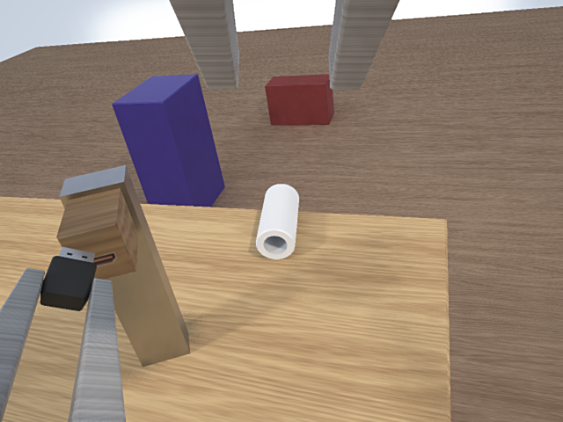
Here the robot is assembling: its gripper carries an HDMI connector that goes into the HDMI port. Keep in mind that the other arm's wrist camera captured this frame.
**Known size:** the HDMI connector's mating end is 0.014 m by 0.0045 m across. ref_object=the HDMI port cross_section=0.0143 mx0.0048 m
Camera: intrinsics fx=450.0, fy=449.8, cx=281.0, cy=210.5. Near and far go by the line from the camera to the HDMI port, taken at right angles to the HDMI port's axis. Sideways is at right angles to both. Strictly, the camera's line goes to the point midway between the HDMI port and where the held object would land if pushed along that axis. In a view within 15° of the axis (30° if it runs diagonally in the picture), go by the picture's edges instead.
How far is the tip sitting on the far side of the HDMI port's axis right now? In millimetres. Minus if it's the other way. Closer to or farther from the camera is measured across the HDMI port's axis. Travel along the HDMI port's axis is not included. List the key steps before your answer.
Tip at (78, 253), HDMI port at (100, 260)
Gap along the axis ≈ 5.6 mm
Pushed straight in, it lands at (79, 246)
Its miss has a component of 11.6 px to the near side
Scale that way ≈ 1.73 px/mm
Offset = 11.6 / 1.73 = 6.7 mm
Final answer: -6.7
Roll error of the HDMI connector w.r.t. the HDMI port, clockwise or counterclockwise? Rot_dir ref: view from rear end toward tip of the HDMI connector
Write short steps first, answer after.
Across its tip, its midline runs from (61, 250) to (94, 256)
Matched to the HDMI port, that would run from (62, 256) to (93, 250)
So it's rolled about 31° clockwise
Final answer: clockwise
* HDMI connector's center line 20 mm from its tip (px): (68, 283)
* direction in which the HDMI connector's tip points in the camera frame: [-0.18, -0.53, 0.83]
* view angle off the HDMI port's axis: 38 degrees
